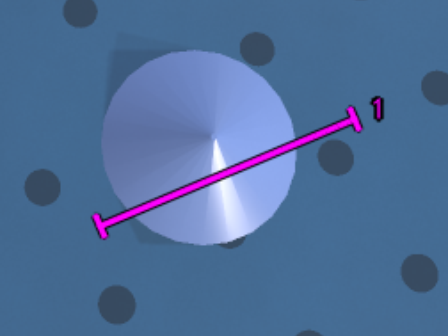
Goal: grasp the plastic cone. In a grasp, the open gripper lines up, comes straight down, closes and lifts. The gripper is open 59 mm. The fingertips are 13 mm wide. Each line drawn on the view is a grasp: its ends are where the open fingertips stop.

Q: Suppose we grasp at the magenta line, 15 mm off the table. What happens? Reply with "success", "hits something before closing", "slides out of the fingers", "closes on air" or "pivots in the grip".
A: closes on air
